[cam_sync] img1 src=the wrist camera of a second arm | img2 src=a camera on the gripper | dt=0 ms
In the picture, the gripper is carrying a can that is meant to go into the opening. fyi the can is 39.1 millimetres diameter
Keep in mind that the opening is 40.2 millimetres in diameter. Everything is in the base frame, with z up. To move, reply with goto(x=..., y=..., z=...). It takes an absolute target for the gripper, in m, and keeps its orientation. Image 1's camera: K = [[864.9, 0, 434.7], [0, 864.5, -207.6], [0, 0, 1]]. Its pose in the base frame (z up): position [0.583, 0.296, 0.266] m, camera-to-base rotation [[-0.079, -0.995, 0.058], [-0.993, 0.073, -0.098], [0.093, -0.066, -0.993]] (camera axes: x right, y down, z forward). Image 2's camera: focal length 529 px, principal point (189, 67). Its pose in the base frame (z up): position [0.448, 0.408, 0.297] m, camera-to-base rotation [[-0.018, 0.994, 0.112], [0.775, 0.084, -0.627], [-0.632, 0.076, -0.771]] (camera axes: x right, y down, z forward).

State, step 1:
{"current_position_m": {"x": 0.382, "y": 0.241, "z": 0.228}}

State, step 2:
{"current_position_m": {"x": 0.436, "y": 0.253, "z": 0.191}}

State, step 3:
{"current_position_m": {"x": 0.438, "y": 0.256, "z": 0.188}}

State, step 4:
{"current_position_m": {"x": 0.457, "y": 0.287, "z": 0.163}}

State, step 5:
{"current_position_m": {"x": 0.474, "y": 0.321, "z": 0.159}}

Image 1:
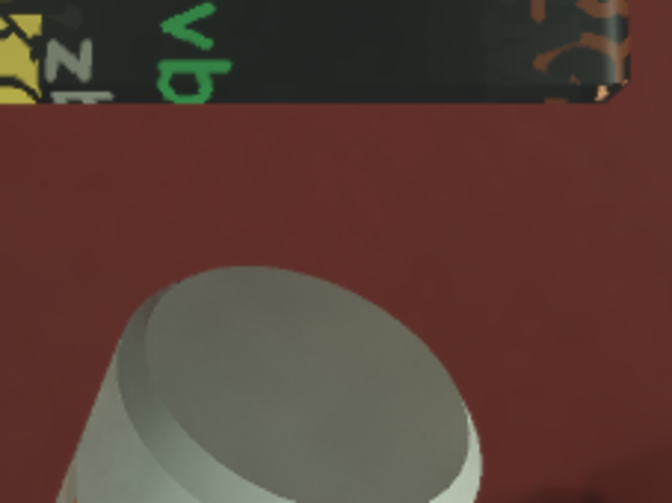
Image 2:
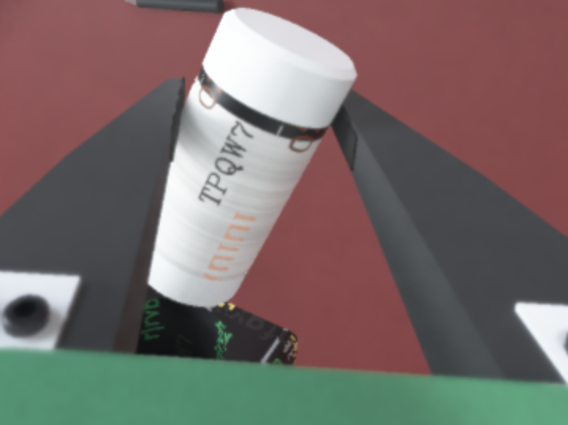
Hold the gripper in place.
goto(x=0.474, y=0.321, z=0.159)
